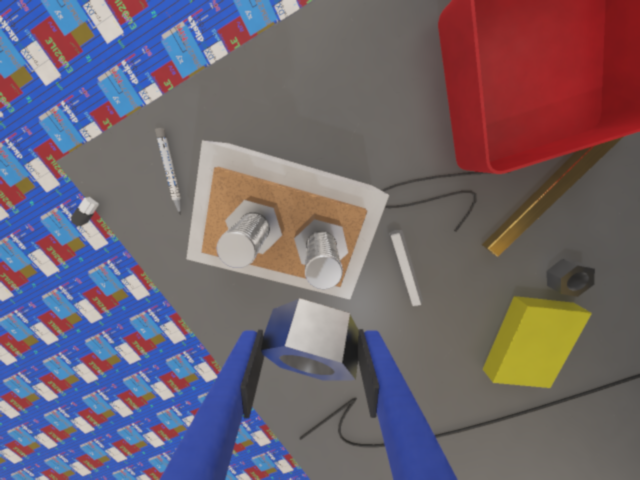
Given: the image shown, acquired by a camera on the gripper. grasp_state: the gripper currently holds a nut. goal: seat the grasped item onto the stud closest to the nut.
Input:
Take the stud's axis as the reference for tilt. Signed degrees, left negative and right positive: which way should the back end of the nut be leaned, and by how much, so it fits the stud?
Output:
+15.3°
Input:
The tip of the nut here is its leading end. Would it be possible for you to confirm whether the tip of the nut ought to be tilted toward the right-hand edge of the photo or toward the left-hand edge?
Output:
It ought to be tilted toward the left-hand edge.
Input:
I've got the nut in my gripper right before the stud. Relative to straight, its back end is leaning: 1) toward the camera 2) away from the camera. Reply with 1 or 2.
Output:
2
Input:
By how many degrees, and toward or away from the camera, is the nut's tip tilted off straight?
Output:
31.2 degrees, toward the camera.
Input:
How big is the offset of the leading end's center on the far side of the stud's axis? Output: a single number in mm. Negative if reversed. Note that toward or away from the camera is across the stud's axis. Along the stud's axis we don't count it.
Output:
7.1
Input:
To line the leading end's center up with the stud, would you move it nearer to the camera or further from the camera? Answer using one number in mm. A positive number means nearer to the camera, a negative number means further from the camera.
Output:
7.1
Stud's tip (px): (323,273)
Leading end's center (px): (317,321)
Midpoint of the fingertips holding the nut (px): (310,342)
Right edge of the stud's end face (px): (341,272)
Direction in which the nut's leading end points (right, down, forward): [0.23, -0.76, 0.61]
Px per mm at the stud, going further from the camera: 1.5
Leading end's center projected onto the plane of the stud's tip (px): (316,283)
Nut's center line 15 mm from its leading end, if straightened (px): (317,342)
